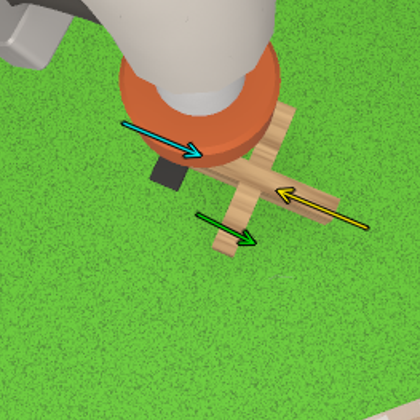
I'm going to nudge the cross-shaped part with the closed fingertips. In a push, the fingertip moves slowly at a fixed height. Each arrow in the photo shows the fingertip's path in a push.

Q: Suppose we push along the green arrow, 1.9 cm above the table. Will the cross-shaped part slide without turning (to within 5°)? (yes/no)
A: no

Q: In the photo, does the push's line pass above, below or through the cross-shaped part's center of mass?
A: Below it

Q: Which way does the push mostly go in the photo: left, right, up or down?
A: right
